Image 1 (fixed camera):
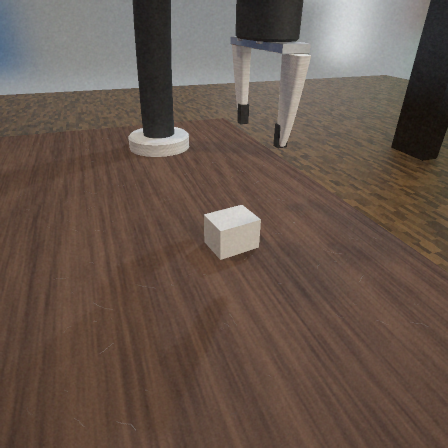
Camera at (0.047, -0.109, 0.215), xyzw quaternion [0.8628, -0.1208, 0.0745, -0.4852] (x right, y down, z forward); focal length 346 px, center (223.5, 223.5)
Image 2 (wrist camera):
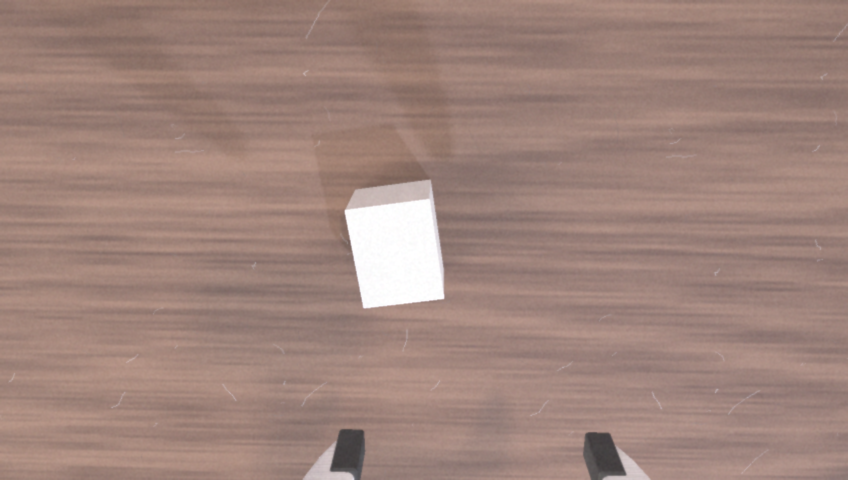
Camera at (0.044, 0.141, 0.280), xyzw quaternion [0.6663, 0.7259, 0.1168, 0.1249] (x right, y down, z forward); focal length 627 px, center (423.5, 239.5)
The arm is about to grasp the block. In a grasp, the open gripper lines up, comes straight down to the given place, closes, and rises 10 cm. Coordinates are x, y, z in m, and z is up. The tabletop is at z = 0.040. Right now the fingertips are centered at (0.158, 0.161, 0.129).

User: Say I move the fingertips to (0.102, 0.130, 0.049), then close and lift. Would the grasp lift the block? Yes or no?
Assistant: No
